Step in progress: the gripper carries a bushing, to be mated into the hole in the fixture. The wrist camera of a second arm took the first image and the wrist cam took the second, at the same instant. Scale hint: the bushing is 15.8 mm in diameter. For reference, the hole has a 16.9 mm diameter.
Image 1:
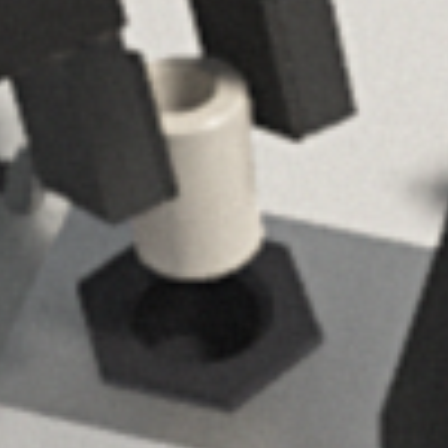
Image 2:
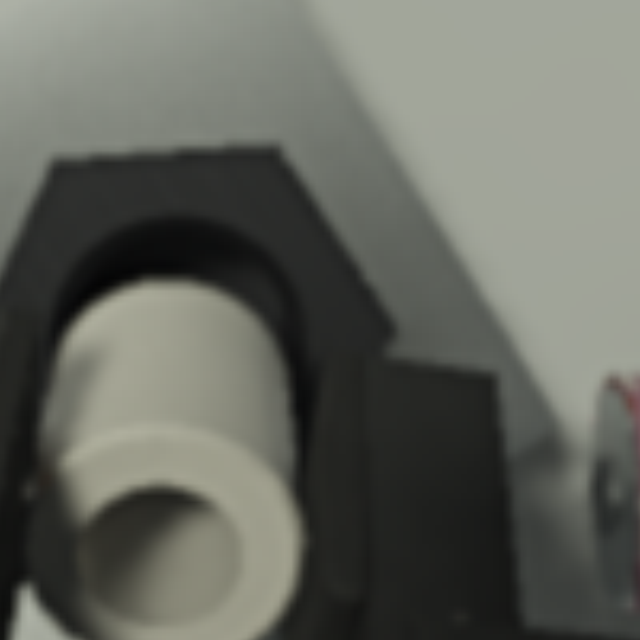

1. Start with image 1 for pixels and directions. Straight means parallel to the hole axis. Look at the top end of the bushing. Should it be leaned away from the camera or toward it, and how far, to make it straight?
Toward the camera, 6 degrees

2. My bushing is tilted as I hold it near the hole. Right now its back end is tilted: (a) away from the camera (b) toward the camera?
a

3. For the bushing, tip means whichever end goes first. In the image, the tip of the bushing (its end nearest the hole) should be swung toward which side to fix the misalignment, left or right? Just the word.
left

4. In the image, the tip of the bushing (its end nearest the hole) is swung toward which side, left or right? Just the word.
right
